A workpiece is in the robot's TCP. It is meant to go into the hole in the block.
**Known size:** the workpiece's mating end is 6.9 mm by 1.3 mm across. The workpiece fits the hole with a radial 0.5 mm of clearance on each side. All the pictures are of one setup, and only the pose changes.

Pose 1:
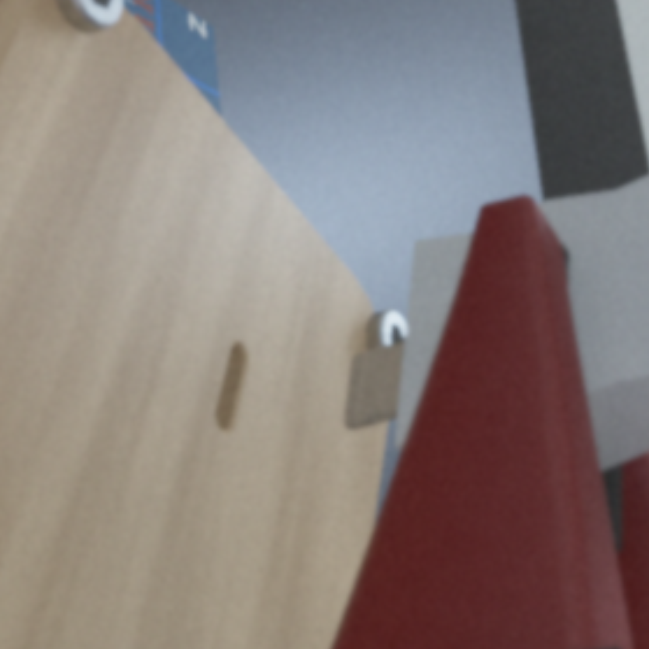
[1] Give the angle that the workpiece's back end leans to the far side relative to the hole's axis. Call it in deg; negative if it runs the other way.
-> -1
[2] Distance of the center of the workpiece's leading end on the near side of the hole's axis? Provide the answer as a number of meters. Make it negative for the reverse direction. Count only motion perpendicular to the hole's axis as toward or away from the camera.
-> 0.002
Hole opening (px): (232, 386)
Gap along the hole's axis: 0.012 m

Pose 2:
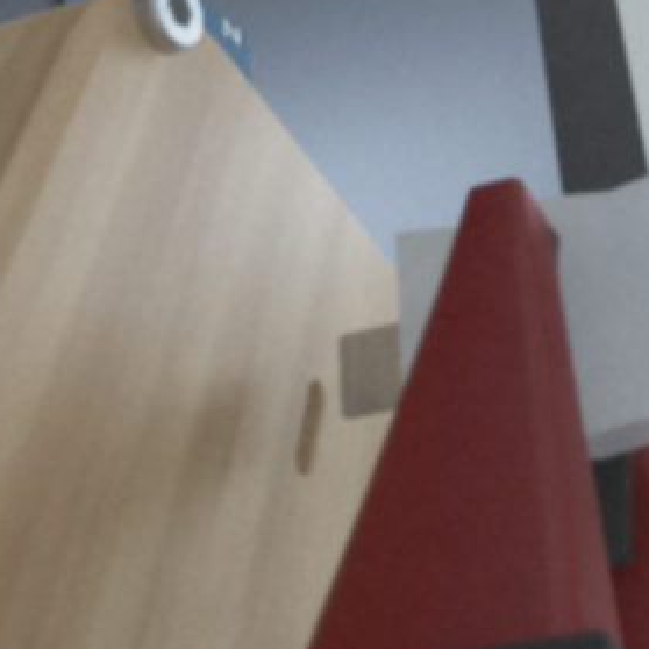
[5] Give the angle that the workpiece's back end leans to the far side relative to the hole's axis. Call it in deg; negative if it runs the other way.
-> 0
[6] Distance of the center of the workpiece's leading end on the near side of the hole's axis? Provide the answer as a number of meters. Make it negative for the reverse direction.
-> 0.000
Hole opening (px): (311, 427)
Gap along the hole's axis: 0.003 m

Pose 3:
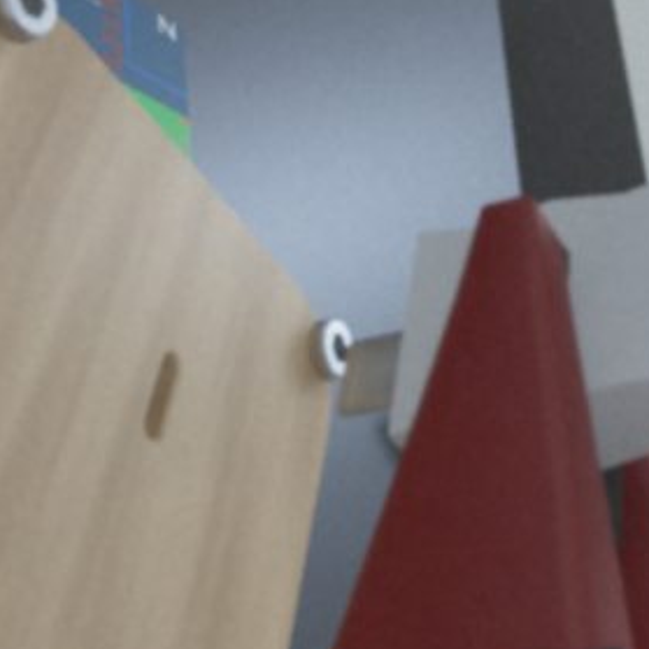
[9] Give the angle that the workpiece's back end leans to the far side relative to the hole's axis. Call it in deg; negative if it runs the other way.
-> 0
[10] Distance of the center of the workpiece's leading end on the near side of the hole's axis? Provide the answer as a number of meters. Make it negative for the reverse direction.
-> 0.001
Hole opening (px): (163, 396)
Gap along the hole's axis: 0.018 m

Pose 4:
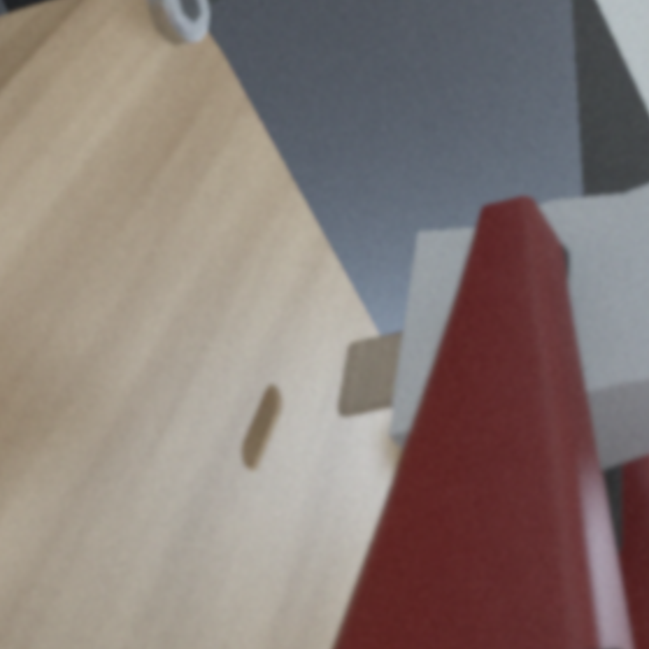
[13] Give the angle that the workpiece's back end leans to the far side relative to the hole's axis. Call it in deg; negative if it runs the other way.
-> 0
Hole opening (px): (262, 426)
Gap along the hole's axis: 0.008 m

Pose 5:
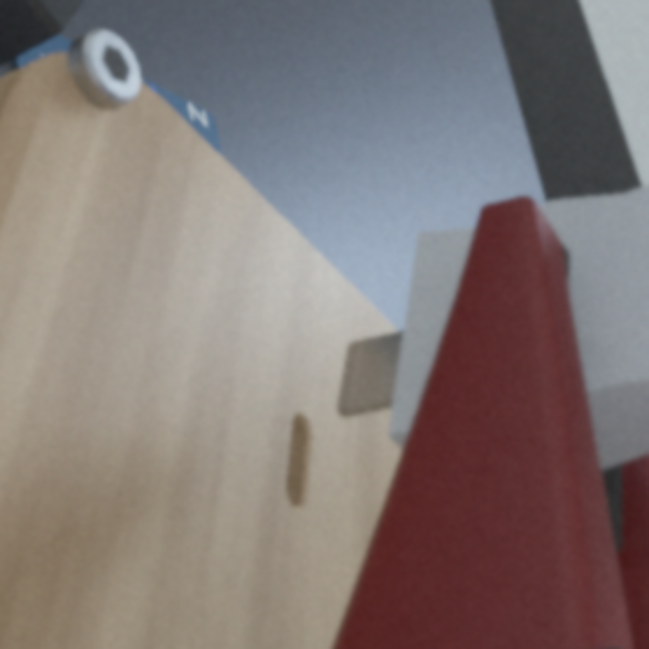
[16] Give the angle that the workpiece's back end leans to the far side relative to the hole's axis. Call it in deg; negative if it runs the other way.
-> 0
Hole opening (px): (299, 460)
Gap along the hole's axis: 0.006 m

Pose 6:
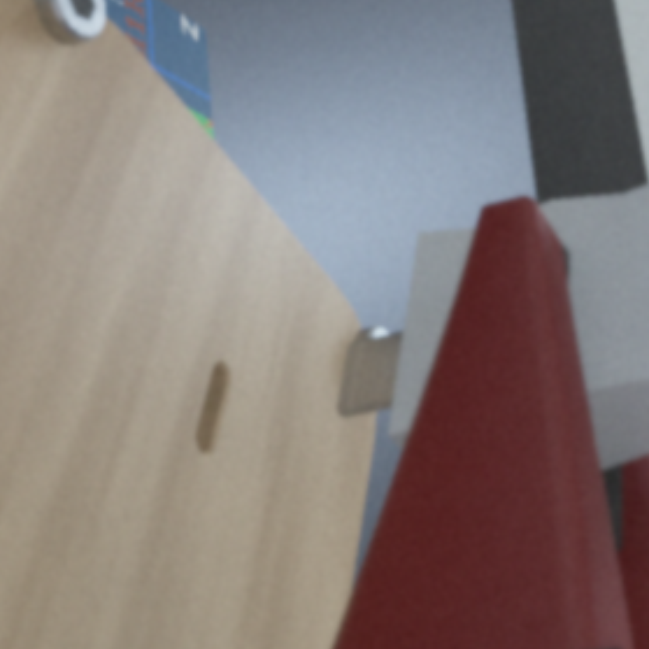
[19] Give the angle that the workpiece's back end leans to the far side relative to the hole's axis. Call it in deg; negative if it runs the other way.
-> 0
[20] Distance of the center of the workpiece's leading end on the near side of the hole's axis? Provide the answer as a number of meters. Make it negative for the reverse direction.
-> 0.000
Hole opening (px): (214, 407)
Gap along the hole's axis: 0.012 m

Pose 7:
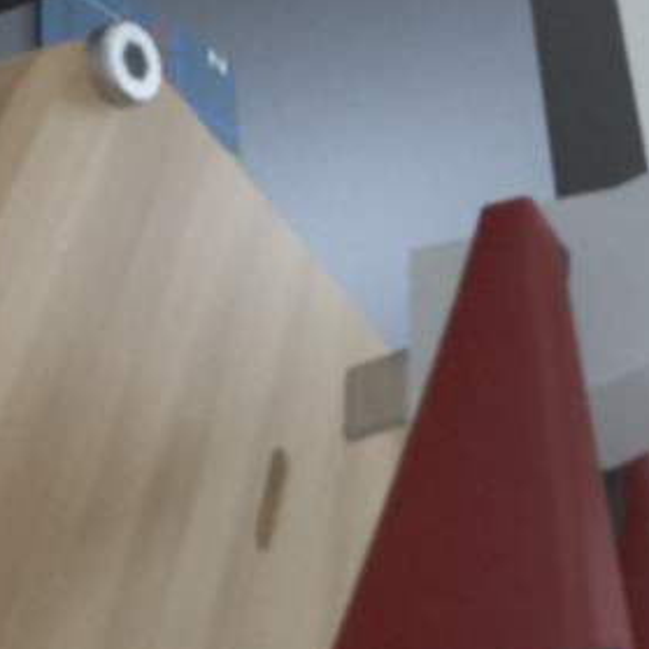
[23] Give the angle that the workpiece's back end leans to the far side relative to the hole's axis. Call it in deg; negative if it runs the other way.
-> 4
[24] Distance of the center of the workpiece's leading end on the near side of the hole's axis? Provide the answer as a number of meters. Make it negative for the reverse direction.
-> -0.004
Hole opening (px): (273, 500)
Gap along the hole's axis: 0.005 m

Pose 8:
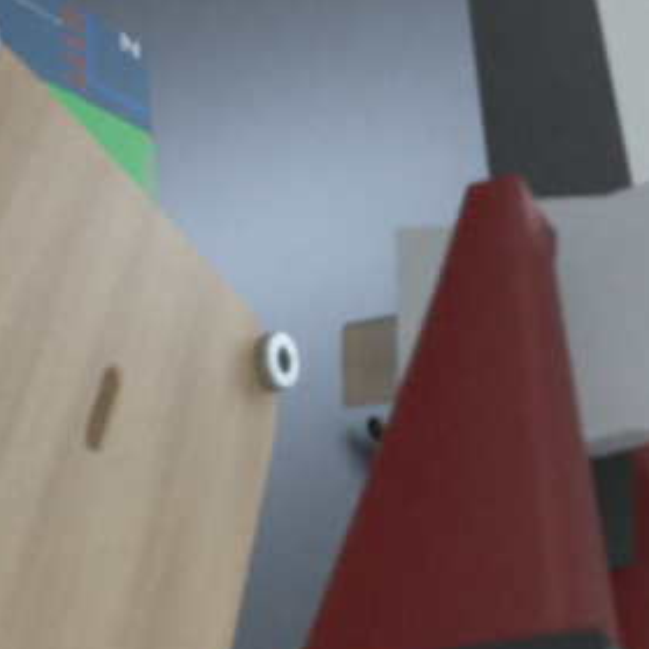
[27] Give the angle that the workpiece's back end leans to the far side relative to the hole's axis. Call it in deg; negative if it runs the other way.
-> -3
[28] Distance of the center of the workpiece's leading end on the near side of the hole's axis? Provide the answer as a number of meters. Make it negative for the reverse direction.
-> 0.004
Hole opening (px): (104, 408)
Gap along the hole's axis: 0.026 m
